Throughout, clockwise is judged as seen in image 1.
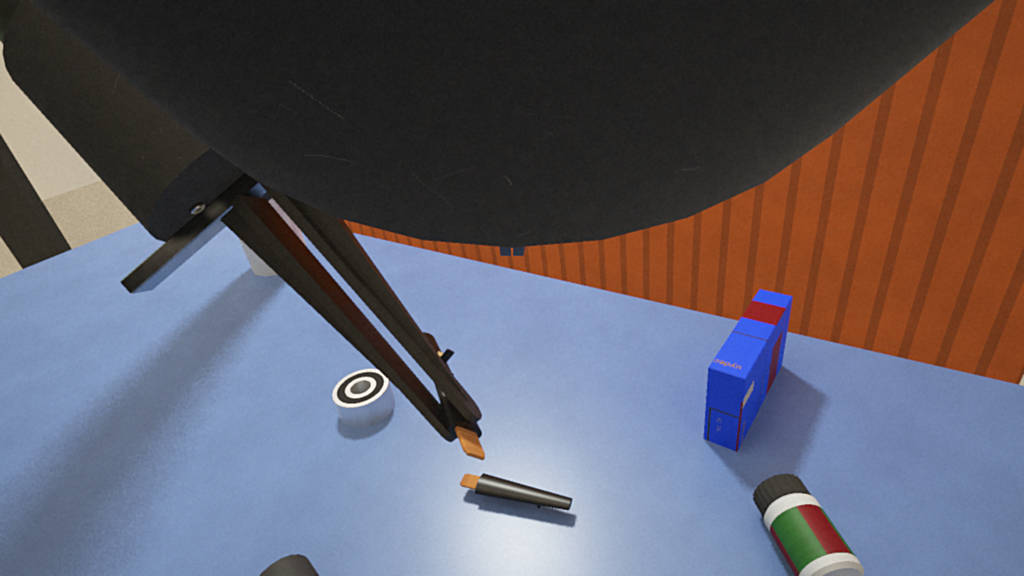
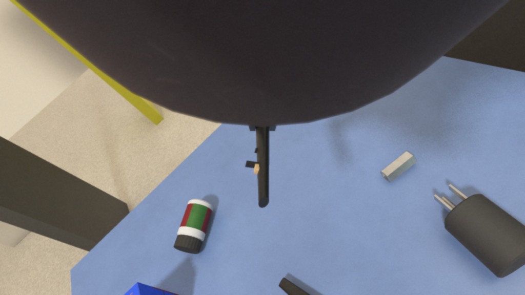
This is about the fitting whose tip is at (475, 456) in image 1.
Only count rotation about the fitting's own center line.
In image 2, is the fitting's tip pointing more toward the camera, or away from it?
away
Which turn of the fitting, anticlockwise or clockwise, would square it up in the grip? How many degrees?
13 deg clockwise
